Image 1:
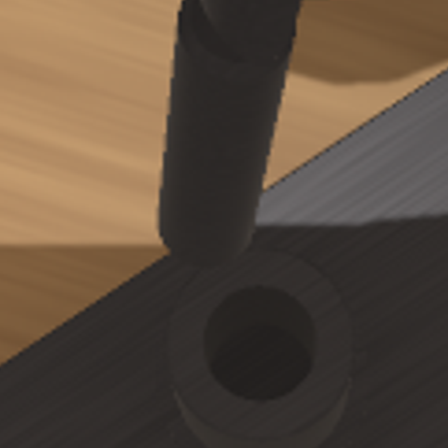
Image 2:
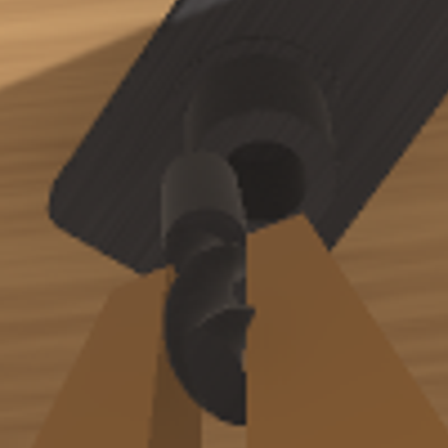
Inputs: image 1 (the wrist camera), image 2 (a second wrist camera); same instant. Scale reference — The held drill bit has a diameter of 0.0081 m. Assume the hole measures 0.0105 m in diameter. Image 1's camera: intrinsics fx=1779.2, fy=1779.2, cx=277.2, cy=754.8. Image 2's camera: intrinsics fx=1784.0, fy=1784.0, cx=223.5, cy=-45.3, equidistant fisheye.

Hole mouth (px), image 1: (260, 343)
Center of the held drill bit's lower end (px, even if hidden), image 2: (199, 186)
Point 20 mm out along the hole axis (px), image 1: (257, 294)
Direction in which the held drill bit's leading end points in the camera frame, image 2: [-0.03, -0.07, 1.00]

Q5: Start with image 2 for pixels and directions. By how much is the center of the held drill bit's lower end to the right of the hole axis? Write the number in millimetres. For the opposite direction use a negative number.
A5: -7

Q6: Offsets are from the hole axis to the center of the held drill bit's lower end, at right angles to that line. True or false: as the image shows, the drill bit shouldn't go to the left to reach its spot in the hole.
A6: True

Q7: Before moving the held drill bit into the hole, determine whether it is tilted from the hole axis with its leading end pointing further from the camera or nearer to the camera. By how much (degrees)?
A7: Further, 13°

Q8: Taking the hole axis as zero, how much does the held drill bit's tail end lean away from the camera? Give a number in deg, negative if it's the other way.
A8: -13
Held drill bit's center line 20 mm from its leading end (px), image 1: (224, 101)
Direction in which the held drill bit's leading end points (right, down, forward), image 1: [-0.11, 0.17, 0.98]

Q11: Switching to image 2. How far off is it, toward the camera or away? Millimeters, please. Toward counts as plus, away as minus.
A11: +5 mm
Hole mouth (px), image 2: (262, 181)
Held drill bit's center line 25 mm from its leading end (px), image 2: (205, 239)

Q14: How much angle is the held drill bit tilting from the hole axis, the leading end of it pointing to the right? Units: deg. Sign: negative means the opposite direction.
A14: -2

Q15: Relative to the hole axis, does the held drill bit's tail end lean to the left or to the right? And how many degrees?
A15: Right, 2°
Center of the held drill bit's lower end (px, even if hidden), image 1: (204, 227)
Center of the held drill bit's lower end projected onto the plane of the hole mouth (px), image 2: (199, 142)
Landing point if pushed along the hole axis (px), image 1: (209, 260)
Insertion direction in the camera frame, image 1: [0.00, -0.03, 1.00]
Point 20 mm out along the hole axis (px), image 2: (268, 262)
